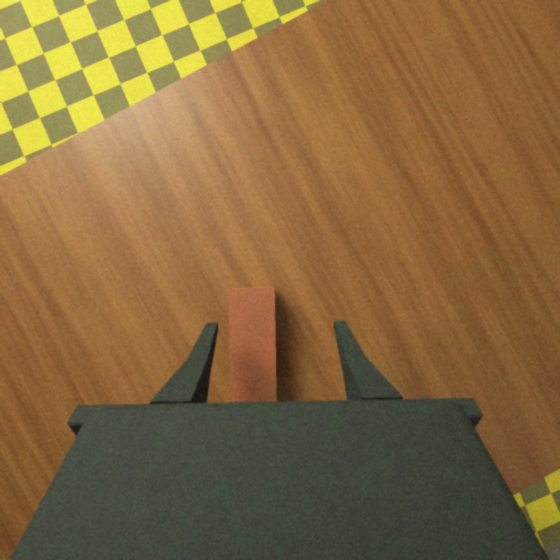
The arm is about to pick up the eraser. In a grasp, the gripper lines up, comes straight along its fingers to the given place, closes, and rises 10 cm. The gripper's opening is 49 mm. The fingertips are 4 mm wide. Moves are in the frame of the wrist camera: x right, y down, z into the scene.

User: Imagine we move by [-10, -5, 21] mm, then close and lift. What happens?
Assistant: It's held firmly, and lifts cleanly.

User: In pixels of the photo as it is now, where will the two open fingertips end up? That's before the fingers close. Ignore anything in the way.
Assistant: [206, 309] and [306, 307]

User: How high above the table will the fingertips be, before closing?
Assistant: 3 mm
